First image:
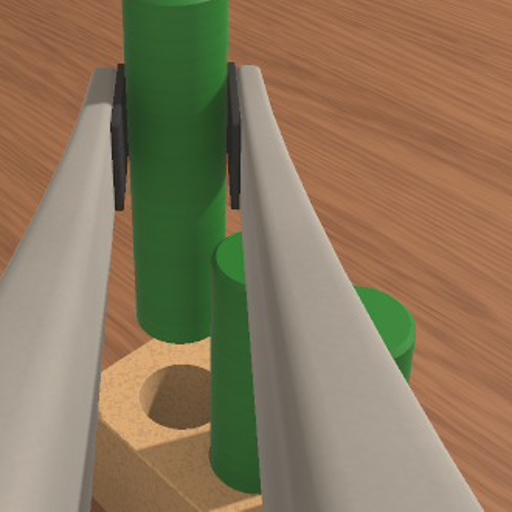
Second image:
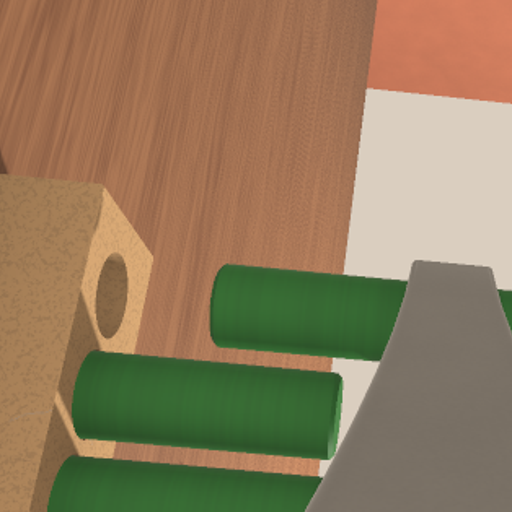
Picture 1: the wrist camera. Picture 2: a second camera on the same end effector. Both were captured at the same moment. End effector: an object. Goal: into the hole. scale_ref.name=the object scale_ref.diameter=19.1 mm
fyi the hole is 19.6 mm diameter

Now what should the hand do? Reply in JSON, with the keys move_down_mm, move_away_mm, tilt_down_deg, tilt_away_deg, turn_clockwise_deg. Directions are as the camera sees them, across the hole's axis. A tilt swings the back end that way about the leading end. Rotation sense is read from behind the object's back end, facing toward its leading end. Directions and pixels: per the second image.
{"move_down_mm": 0.1, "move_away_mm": 0.0, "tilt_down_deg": 0, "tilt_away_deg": 0, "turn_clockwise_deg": 0}

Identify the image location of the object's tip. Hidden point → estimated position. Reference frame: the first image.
(180, 316)

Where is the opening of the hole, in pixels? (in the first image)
(182, 395)

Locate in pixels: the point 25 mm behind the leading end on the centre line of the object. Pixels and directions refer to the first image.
(179, 222)

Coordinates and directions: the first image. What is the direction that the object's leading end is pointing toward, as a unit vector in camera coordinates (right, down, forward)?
[0.02, 0.87, 0.49]

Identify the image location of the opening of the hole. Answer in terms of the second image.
(112, 295)

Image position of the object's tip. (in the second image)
(218, 305)

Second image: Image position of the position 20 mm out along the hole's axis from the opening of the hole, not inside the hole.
(202, 304)

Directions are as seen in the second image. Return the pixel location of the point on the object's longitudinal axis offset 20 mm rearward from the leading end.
(307, 313)

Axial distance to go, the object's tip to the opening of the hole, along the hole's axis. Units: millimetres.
23.8 mm

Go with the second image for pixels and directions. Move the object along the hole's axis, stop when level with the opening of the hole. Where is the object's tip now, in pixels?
(112, 295)

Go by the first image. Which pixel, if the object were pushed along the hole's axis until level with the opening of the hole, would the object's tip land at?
(181, 395)

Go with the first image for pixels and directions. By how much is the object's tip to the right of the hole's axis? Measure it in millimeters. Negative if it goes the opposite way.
-0.1
